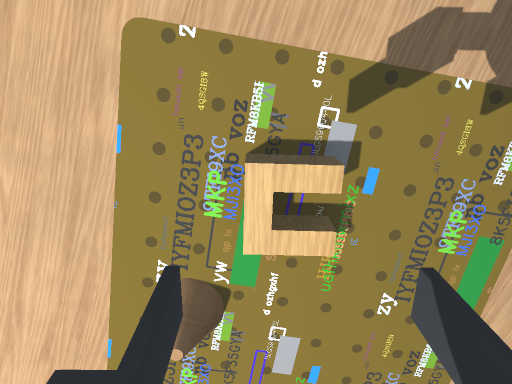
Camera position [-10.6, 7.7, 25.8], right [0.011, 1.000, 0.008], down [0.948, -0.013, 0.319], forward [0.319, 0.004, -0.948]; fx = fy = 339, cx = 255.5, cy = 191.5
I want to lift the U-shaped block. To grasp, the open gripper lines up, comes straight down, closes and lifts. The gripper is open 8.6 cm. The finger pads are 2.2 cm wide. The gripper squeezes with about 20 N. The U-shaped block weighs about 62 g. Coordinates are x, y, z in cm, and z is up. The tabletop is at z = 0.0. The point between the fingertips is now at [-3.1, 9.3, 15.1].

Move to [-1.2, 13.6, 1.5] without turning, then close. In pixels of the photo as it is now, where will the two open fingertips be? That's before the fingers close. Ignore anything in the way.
[275, 205] and [387, 206]

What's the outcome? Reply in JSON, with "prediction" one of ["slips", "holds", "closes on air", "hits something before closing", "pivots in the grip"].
{"prediction": "hits something before closing"}
